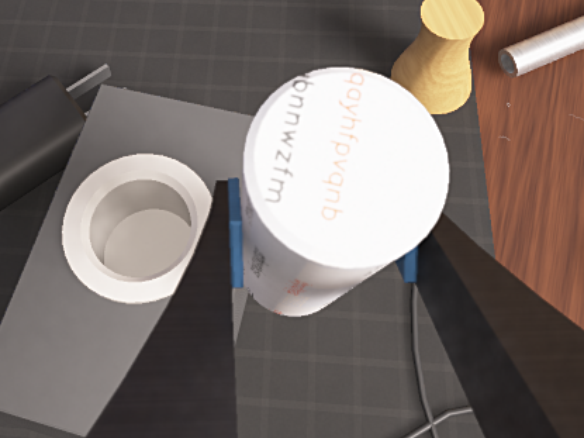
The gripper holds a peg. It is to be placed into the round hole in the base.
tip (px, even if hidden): [292, 259]
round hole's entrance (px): [139, 223]
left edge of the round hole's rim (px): [88, 234]
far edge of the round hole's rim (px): [132, 177]
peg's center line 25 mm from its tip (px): [300, 243]
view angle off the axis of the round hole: 23 degrees
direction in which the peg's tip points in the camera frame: [0.01, 0.39, 0.92]
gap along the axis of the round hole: 17.0 mm
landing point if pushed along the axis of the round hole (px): [290, 281]
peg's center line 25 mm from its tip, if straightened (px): [294, 220]

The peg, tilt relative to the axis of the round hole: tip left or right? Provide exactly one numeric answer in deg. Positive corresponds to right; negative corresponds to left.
0

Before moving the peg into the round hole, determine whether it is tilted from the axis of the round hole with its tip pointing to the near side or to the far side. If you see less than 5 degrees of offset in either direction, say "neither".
far side

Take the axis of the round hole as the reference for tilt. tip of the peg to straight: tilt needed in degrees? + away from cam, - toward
-12°

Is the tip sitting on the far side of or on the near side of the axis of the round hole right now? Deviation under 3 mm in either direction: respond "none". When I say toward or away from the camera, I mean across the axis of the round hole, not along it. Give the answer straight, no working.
near side
